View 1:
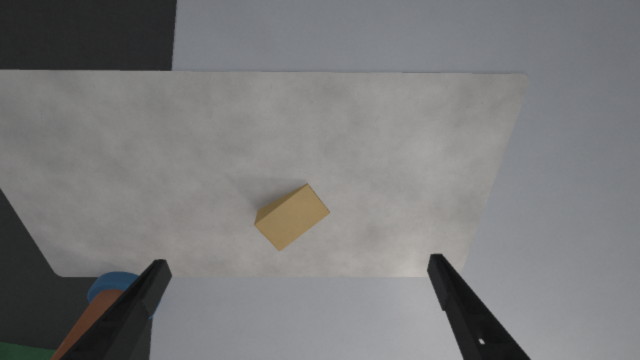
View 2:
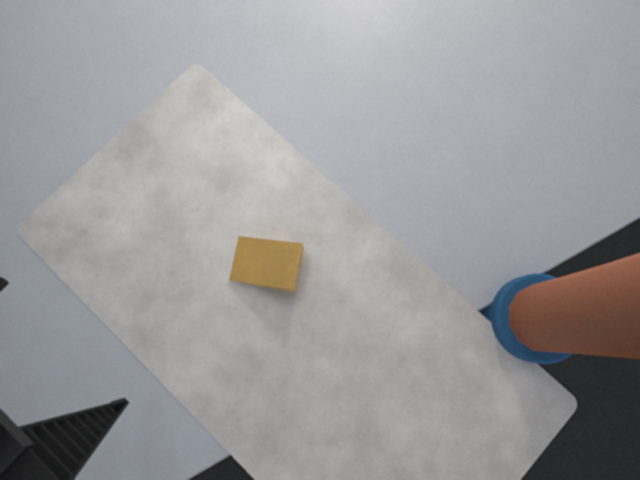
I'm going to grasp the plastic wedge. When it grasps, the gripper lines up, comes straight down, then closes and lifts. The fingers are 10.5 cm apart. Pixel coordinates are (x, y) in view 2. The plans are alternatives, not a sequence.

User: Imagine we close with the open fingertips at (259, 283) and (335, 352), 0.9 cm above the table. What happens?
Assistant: A finger hits the plastic wedge on the way in.

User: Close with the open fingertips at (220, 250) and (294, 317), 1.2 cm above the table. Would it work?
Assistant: No

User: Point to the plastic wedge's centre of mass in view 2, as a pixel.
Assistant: (274, 264)
